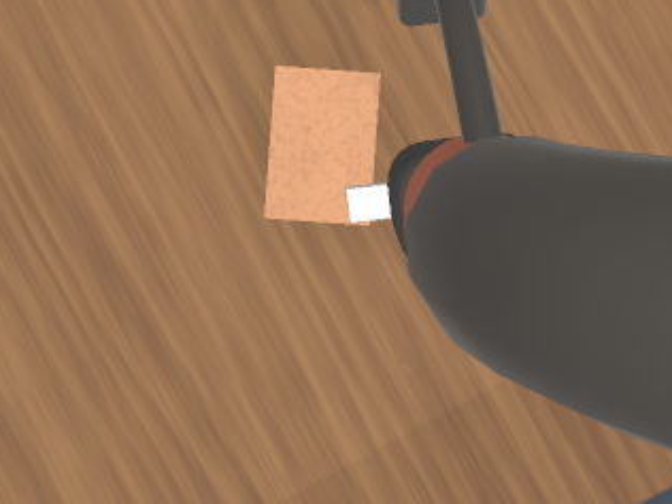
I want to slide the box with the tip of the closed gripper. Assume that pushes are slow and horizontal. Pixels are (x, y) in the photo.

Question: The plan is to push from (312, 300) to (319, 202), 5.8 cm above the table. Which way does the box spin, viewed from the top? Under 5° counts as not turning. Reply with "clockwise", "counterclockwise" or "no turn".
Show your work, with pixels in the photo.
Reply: In the photo, it goes mostly up.
The center of mass is at (324, 149).
The push's line passes through the center of mass.
Pushing up, through the center of mass, slides it with almost no turn.
Answer: no turn
